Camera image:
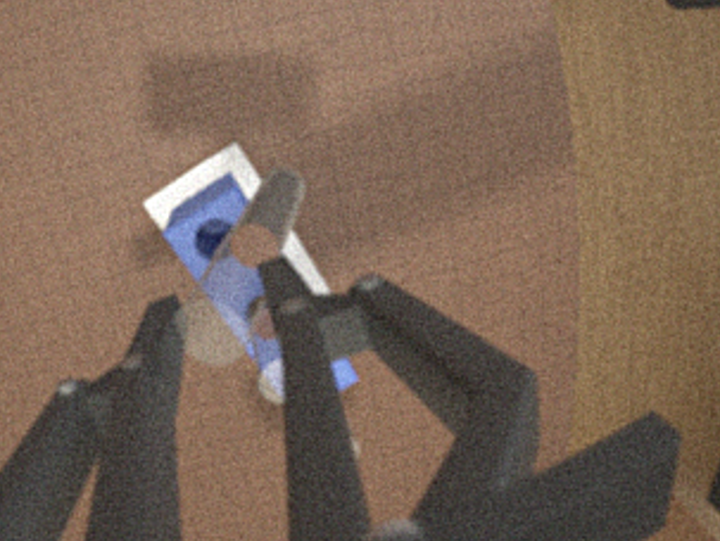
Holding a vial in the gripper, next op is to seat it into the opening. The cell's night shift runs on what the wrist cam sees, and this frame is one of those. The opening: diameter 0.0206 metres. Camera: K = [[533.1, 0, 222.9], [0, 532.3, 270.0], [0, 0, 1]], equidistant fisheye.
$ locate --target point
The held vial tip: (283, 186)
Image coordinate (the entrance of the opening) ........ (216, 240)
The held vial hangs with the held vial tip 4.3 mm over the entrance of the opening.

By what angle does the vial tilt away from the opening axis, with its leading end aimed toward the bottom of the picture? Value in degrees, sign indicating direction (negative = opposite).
-9

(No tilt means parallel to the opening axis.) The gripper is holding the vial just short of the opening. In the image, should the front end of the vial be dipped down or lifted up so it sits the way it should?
down

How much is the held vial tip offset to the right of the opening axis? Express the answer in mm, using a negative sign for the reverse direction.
29

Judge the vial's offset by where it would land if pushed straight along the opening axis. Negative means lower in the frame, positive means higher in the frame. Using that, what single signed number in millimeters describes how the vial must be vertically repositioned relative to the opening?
-25 mm

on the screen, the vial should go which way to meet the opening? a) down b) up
a

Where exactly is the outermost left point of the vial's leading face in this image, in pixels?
(264, 184)

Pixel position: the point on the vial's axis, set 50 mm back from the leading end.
(262, 229)

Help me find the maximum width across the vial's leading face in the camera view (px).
39 px

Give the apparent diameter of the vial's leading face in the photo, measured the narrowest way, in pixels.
36 px

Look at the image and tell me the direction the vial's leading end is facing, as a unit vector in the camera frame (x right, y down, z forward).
[0.25, -0.45, 0.86]

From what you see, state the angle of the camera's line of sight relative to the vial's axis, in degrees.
20°

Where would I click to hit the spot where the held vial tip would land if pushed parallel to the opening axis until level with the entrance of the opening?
(282, 184)
